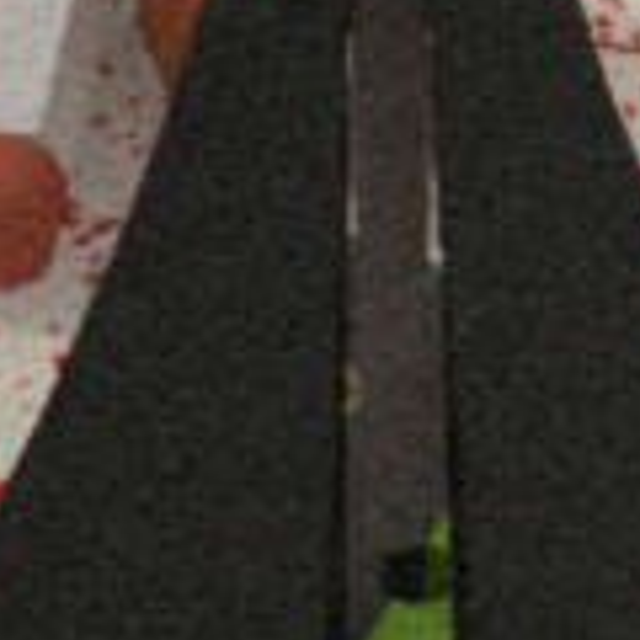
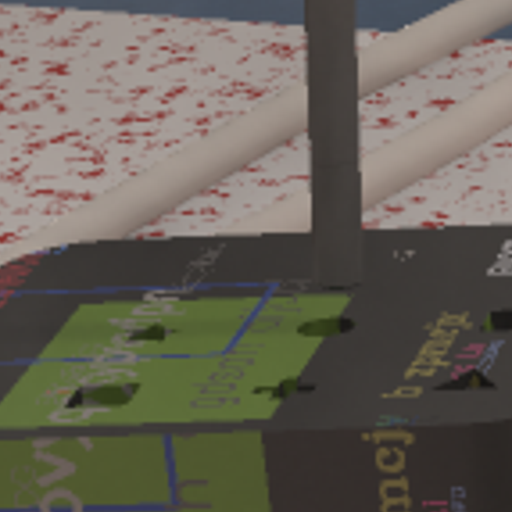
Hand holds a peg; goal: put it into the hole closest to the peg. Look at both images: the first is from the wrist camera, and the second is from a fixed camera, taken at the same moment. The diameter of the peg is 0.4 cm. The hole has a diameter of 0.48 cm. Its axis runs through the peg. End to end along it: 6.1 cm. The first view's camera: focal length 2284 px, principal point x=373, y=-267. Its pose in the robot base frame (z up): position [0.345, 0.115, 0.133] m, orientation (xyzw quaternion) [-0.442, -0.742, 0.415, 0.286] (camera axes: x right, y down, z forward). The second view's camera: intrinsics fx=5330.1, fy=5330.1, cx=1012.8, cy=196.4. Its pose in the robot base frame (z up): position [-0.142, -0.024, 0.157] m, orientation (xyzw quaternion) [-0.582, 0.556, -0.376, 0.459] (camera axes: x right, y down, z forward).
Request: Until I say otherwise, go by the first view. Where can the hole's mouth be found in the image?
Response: x=417, y=572

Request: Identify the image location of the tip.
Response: x=397, y=528

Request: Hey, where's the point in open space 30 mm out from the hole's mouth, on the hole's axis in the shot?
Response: x=455, y=181

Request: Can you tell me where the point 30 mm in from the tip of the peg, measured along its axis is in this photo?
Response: x=391, y=113

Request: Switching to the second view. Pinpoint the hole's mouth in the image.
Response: x=326, y=327

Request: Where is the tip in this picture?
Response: x=338, y=282

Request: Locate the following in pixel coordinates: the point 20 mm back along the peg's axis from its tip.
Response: x=331, y=44

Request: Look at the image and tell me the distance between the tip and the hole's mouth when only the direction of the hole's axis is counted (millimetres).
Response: 4 mm

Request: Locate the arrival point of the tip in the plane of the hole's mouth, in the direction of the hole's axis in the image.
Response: x=343, y=324

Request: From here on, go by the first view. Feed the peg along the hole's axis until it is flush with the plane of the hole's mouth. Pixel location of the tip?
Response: x=393, y=570

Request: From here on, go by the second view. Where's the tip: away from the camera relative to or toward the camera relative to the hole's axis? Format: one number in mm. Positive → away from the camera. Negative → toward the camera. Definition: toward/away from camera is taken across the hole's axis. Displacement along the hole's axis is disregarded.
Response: 0

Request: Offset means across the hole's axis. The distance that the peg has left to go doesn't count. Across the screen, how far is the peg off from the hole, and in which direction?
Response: 1 mm to the right

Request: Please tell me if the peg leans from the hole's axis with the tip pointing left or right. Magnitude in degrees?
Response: left, 4 degrees

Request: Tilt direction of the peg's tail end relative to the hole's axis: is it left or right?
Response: right
